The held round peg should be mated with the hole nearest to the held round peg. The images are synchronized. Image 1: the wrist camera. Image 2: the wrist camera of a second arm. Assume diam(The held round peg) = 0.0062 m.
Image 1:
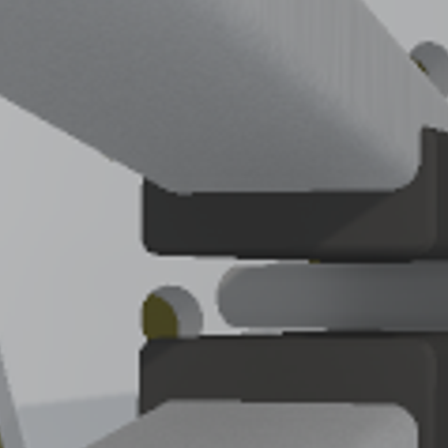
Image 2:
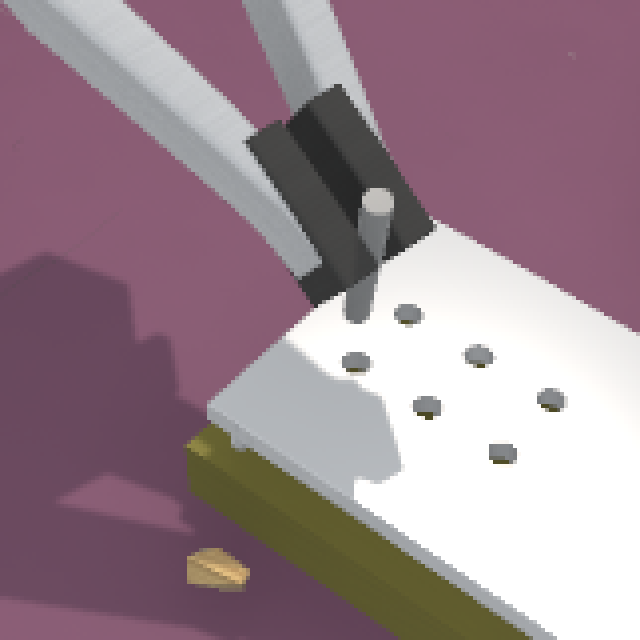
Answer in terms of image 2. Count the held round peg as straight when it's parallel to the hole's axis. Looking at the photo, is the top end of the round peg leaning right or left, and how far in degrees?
Right, 4°

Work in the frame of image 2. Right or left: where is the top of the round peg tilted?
right

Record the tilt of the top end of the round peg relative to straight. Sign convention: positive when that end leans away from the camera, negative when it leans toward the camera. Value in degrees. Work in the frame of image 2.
-17°

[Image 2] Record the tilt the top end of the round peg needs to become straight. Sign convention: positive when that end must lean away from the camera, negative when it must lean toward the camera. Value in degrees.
17°

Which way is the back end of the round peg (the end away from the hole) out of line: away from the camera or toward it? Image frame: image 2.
Toward it

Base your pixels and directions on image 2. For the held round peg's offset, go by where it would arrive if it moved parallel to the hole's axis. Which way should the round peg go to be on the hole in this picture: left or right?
right

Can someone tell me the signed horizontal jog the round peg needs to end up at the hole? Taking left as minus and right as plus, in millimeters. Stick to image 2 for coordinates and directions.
+0.7 mm

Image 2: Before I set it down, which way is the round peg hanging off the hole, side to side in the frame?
Left

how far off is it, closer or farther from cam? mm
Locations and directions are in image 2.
farther, 0.6 mm
